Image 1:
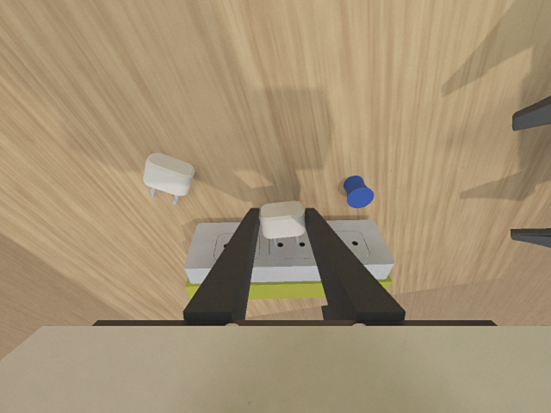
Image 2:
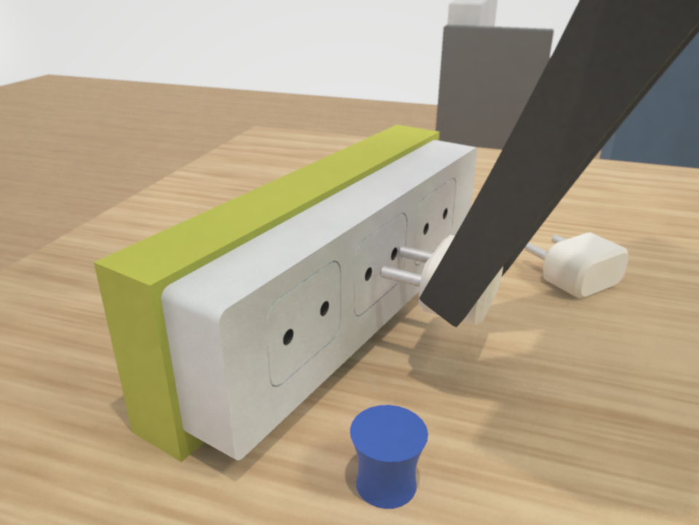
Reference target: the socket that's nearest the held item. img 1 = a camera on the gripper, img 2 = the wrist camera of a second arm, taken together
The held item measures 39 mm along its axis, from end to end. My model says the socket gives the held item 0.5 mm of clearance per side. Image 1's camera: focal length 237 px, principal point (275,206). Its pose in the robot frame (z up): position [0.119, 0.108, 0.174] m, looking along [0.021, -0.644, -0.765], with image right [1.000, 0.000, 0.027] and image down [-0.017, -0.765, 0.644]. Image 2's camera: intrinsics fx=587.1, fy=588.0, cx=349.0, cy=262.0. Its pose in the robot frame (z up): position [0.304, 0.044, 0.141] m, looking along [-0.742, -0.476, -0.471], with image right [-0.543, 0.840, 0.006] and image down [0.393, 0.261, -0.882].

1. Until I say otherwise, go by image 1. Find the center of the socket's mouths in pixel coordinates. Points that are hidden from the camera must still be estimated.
(291,244)

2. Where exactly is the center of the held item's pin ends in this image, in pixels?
(286,243)

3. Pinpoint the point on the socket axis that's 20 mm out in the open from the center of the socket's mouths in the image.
(292,228)

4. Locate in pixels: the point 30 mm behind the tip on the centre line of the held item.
(282,217)

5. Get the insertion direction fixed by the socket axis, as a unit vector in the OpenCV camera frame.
[0.00, 0.77, 0.64]

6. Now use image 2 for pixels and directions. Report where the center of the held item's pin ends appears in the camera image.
(391,260)

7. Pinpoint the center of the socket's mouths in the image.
(381,263)

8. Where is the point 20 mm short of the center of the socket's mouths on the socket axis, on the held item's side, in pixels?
(430,278)

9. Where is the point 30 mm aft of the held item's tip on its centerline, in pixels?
(469,279)

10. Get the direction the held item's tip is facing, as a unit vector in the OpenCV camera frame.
[-0.91, -0.22, 0.35]

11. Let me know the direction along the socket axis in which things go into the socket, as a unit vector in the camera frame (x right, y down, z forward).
[-0.84, -0.26, 0.48]

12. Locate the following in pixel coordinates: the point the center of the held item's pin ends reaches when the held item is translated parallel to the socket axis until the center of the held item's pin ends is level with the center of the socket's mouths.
(387,259)

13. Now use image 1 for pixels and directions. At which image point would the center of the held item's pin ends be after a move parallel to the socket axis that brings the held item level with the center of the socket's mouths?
(286,244)

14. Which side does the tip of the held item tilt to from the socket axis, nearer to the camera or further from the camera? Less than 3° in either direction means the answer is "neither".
neither

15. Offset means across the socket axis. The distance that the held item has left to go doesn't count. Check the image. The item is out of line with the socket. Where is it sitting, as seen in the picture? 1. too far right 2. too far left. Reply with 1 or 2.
2

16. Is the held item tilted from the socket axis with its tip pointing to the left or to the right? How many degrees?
right, 8°

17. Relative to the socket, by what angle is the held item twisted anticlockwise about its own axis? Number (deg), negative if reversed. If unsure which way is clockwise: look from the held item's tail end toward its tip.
-2
